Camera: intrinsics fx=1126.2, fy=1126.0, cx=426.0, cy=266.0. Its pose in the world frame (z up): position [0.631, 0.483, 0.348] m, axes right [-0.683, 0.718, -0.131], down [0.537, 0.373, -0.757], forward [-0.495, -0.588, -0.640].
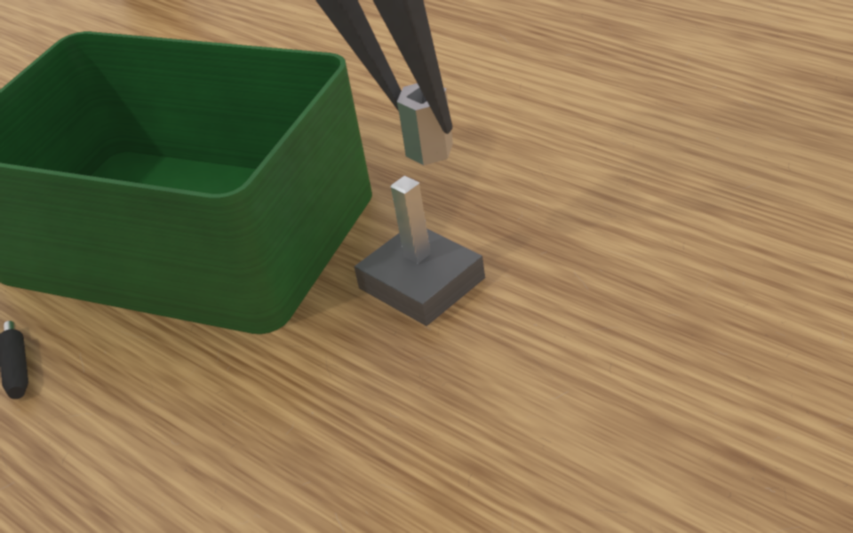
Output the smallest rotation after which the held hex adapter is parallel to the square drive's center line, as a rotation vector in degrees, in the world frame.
[2, -1, 0]
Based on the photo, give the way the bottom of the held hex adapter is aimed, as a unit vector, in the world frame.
[-0.02, -0.04, -1.00]
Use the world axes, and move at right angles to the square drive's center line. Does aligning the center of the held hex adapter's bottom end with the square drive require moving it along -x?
No
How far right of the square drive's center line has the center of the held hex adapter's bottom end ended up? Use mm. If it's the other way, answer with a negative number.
13
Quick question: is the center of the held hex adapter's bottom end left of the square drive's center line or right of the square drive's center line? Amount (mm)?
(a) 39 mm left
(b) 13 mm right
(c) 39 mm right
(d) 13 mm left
b
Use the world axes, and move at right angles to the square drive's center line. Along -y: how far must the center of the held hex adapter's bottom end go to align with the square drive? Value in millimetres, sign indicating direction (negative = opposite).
5
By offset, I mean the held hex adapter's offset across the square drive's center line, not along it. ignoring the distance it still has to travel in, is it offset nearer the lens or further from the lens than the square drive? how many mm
further from the lens, 5 mm
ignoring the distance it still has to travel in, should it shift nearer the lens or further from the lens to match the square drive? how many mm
nearer the lens, 5 mm
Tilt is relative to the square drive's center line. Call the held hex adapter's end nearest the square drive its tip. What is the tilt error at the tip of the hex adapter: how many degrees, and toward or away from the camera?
3° away from the camera
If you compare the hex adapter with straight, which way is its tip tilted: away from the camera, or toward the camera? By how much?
Away from the camera, 3 degrees
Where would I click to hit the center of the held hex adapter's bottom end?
(429, 150)
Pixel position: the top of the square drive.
(404, 182)
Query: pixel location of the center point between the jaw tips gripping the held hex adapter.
(428, 123)
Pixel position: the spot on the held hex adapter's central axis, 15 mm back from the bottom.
(425, 122)
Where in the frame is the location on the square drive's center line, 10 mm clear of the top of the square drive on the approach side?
(401, 164)
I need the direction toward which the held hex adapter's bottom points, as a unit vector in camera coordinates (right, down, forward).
[0.11, 0.73, 0.67]
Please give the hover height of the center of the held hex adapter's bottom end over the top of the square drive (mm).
12
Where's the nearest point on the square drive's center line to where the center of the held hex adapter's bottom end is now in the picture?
(400, 161)
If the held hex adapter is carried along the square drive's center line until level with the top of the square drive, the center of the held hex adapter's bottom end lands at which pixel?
(432, 172)
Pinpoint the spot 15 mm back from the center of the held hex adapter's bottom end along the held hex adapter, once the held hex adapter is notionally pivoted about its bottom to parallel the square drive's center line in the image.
(425, 122)
